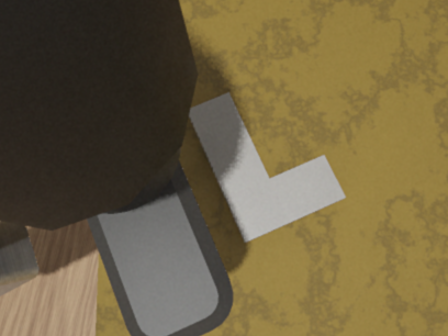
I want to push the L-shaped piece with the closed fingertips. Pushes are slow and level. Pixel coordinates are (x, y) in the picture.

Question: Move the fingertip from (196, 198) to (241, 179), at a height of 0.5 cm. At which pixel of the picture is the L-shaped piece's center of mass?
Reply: (256, 173)

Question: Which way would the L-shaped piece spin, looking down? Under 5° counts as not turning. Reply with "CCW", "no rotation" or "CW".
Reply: no rotation
